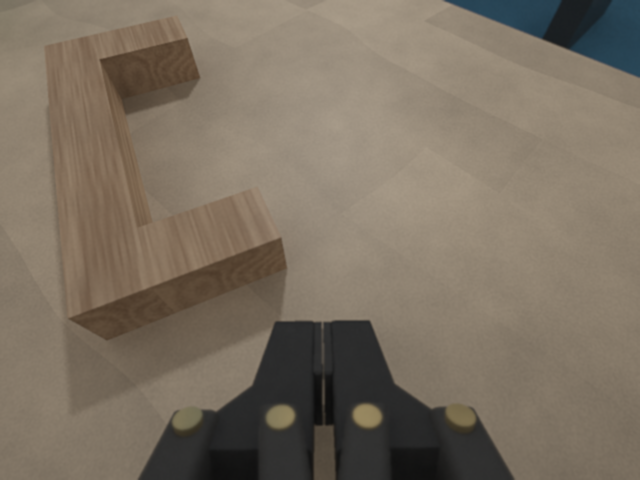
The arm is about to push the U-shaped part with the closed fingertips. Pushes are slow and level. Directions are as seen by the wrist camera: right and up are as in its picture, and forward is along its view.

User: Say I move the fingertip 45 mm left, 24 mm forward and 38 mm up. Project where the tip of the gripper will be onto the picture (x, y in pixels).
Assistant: (181, 205)

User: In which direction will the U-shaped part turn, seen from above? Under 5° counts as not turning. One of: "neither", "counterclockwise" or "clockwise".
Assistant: neither
